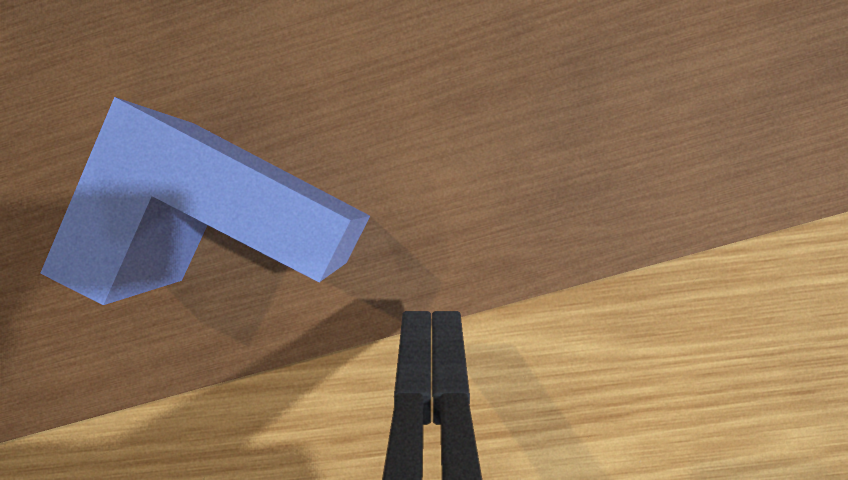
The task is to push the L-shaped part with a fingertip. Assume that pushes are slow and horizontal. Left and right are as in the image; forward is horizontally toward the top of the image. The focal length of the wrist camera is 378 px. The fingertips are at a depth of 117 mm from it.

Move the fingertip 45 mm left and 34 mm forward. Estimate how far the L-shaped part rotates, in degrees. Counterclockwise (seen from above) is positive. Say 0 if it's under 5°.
10

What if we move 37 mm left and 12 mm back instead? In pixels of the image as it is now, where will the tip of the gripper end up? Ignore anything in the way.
(312, 360)

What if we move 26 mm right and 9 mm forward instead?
(518, 296)
